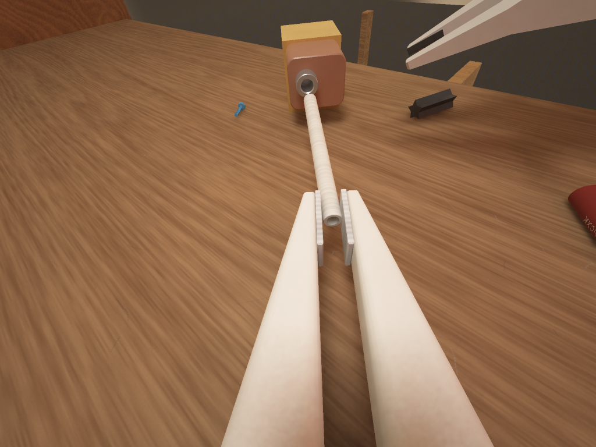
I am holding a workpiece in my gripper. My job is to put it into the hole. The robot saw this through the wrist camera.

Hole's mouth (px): [307, 86]
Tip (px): [309, 99]
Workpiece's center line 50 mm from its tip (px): [318, 144]
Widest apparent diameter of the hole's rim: 13 px
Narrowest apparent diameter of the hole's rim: 12 px
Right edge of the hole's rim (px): [313, 84]
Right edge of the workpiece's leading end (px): [316, 98]
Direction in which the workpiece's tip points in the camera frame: [-0.07, -0.79, 0.61]
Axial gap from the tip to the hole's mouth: 21 mm
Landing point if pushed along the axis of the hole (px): [307, 87]
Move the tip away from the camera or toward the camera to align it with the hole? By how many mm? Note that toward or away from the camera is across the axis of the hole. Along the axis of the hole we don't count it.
Toward, 1 mm
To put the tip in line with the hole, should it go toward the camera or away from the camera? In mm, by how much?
Toward, 1 mm
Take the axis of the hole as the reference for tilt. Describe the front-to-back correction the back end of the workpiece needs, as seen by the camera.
Leaning toward the camera
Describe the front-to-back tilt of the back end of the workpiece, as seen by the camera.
Leaning away from the camera
